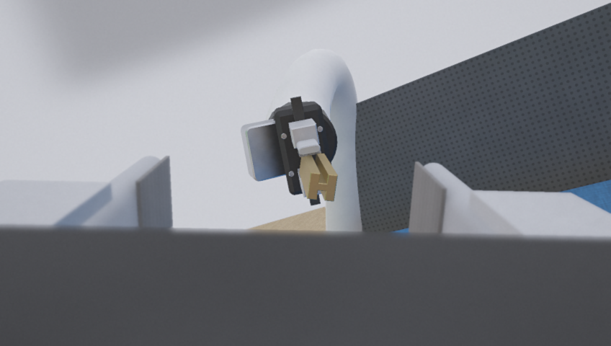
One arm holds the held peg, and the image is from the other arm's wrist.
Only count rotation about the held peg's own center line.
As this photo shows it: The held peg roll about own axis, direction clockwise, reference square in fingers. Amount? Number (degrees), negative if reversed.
+18
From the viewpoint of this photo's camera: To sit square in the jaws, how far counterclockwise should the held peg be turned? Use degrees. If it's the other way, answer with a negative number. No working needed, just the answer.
+18
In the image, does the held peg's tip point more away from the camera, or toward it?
Toward
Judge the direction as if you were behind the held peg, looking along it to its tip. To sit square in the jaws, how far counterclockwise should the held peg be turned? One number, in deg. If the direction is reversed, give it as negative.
-18
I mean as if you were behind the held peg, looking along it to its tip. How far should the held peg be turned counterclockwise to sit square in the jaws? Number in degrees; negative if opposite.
-18
